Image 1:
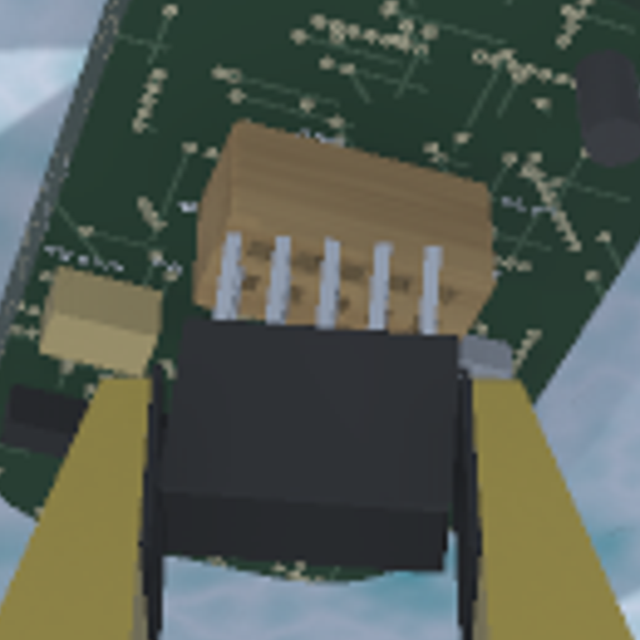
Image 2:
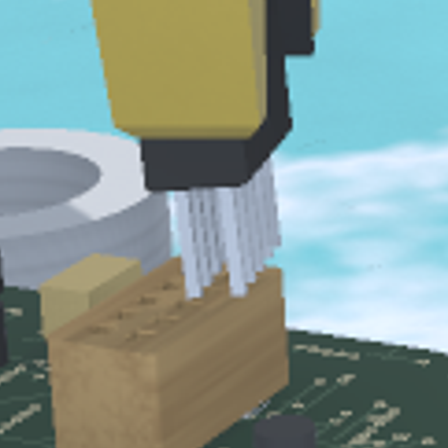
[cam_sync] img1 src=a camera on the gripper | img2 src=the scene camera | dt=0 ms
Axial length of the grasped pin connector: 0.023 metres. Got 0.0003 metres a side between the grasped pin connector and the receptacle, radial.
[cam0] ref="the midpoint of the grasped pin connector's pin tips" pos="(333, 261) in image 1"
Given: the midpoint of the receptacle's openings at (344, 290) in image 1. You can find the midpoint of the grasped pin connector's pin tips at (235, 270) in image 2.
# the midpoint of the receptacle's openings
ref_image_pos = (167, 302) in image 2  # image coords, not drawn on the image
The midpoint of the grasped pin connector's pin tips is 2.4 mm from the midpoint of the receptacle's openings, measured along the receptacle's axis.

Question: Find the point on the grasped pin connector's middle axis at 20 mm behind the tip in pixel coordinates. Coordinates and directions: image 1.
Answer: (307, 494)
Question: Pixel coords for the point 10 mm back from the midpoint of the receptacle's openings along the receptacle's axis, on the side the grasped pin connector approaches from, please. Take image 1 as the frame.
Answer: (345, 393)
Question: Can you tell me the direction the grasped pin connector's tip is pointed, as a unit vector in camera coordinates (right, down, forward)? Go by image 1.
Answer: [0.08, -0.74, 0.67]
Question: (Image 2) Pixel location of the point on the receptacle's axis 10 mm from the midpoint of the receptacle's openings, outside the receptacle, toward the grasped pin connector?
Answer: (158, 183)
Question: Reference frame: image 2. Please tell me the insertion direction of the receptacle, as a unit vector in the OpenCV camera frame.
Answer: [0.07, 0.95, 0.29]
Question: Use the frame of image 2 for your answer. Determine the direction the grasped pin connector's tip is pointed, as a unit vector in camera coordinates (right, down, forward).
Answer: [0.13, 0.97, 0.19]
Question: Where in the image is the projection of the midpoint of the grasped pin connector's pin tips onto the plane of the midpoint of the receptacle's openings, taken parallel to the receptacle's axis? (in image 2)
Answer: (237, 299)
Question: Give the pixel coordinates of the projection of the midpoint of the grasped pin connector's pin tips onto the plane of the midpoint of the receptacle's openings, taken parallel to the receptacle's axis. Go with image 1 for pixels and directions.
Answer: (333, 237)
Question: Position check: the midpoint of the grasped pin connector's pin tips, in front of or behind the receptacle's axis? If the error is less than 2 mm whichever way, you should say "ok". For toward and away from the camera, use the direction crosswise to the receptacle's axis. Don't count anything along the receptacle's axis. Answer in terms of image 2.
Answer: ok
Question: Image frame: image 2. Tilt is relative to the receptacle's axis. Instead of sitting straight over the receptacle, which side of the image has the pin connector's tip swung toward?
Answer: Right
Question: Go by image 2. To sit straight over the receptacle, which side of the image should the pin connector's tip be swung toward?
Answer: Left
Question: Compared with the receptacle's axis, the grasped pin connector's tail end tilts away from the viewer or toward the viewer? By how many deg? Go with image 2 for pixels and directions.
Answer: away, 6°
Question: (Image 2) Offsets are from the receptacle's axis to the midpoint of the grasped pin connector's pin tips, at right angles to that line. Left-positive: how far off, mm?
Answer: -5.6 mm
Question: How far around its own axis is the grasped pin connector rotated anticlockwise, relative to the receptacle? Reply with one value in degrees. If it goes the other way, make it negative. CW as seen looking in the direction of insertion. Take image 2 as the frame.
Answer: 19
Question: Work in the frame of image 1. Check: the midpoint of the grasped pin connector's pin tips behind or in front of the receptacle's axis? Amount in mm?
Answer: in front, 5.5 mm
